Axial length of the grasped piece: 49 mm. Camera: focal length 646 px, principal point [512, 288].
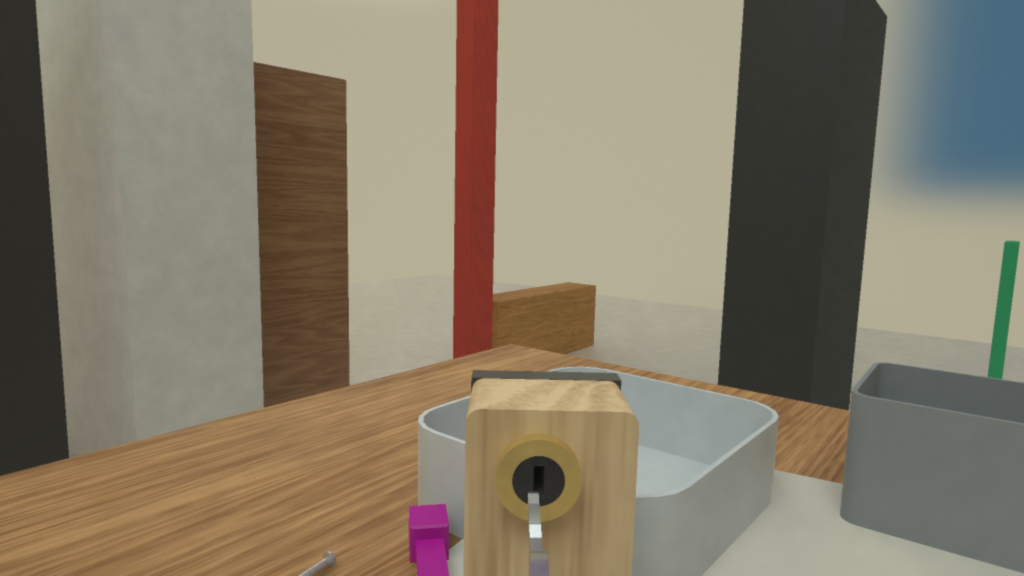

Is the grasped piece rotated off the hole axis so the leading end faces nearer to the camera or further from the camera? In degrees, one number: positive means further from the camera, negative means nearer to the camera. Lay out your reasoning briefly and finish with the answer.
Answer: Leading end at [532, 495]
20 mm back along its center line: [535, 549]
If it were straight, that would be at [536, 536]
The difference has a component of 14.3 px further from the camera
At about 4.14 px/mm, that's 14.3 / 4.14 = 3.5 mm
Its rear end leans asin(3.5 / 20) = 10° that way, so its leading end points nearer to the camera
Answer: -10
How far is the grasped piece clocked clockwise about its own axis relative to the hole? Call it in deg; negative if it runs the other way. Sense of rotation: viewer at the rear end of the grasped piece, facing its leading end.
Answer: -1
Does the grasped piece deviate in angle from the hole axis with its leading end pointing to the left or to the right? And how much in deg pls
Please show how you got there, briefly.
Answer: Leading end at [532, 495]
20 mm back along its center line: [535, 549]
If it were straight, that would be at [536, 536]
The difference has a component of 1.9 px to the left
At about 4.42 px/mm, that's 1.9 / 4.42 = 0.4 mm
Its rear end leans asin(0.4 / 20) = 1° that way, so its leading end points to the right
Answer: 1 degree right
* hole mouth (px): [538, 481]
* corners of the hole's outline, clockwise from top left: [533, 465], [544, 466], [543, 496], [532, 496]
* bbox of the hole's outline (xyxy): [532, 465, 544, 496]
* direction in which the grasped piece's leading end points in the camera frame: [0.00, -0.31, 0.95]
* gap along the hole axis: 8.6 mm
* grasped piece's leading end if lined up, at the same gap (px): [540, 495]
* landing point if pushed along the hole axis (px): [531, 481]
